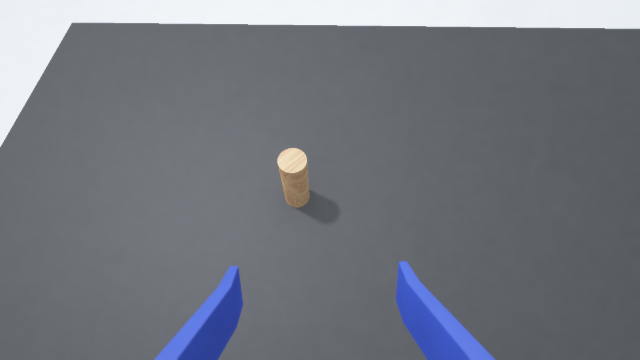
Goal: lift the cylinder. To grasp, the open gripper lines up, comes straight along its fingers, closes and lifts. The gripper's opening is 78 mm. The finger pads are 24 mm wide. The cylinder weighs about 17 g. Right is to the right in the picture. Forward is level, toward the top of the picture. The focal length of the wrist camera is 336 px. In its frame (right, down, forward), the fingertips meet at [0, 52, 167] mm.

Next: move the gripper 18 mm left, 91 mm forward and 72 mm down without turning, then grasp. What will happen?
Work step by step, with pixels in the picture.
Open fingertips: [250, 188] and [345, 186]
Their height above the table: 48 mm
Way in: clear.
The fingers overlap it by 5 mm from their tips.
They meet a corner or a slope.
That's too steep for friction to hold.
Answer: It slips out as the fingers close.
